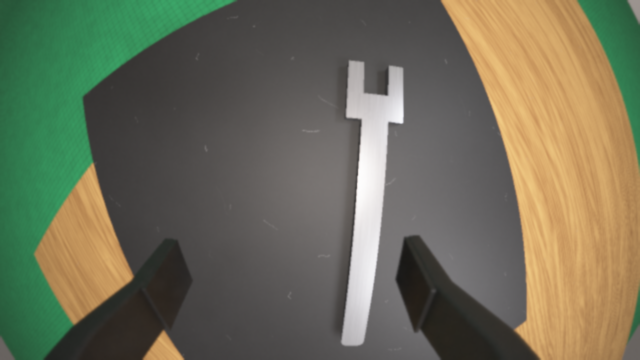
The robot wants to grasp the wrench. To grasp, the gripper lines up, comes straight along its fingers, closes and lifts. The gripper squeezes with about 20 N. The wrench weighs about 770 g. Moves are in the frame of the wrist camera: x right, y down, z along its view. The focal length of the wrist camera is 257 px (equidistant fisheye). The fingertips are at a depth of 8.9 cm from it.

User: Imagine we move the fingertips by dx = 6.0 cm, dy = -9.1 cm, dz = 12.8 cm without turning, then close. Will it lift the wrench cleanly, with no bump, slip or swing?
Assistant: No
